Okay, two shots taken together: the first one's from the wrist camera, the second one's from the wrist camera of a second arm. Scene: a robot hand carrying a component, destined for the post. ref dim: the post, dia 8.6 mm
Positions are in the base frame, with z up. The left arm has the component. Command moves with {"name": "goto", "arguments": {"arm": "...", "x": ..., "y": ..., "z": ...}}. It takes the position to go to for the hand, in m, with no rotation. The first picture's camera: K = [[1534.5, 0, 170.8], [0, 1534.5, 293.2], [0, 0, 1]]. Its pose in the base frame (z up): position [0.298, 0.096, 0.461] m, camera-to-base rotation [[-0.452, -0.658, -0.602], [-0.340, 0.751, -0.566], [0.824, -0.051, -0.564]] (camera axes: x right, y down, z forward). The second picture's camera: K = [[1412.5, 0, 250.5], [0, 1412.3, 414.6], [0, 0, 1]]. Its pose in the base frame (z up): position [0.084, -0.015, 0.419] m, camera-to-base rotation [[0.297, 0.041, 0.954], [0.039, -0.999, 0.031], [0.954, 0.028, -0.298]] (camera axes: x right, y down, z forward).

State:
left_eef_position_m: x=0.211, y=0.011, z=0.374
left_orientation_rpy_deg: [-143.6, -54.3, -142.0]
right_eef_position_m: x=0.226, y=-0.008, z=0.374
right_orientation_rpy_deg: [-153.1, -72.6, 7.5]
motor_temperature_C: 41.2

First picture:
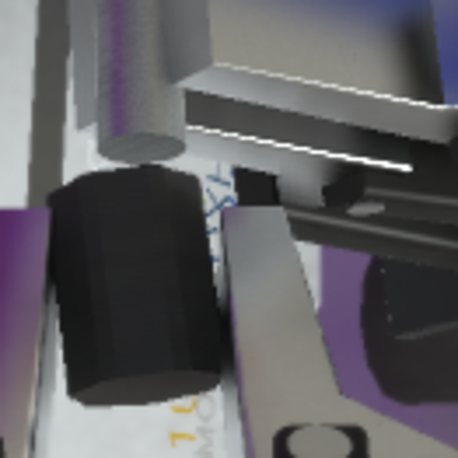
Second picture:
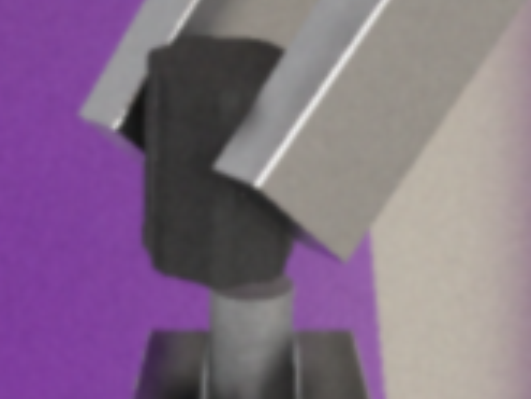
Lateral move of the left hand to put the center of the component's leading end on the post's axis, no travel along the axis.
{"name": "goto", "arguments": {"arm": "left", "x": 0.212, "y": 0.011, "z": 0.377}}
